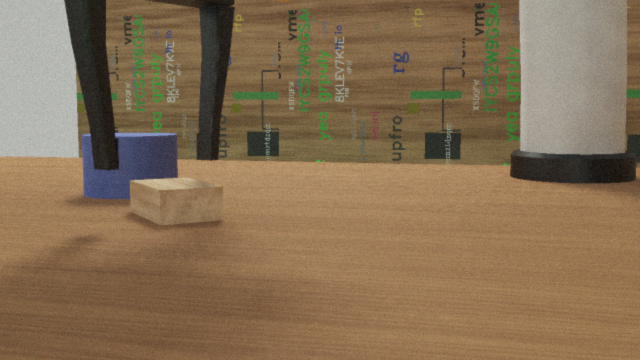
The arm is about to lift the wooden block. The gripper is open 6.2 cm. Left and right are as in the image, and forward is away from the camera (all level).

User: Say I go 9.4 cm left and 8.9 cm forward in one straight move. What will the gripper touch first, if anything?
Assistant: The cylinder
